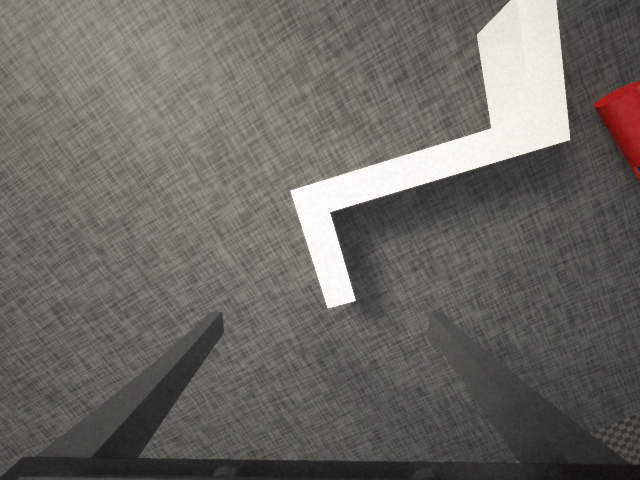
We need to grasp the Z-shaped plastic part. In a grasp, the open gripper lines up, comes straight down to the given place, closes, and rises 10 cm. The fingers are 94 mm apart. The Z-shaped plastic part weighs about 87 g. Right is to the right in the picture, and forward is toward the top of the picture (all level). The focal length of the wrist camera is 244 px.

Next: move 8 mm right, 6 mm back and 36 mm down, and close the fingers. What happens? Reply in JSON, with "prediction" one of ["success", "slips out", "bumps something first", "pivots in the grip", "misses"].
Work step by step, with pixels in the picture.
Open fingertips: (261, 300) and (416, 300)
Their height above the table: 11 mm
Way in: clear.
The fingers overlap it by 16 mm from their tips.
They meet a corner or a slope.
That's too steep for friction to hold.
Answer: {"prediction": "slips out"}

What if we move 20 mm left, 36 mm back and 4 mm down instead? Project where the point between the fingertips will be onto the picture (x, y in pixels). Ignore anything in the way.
(285, 384)

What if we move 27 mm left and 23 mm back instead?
(268, 366)
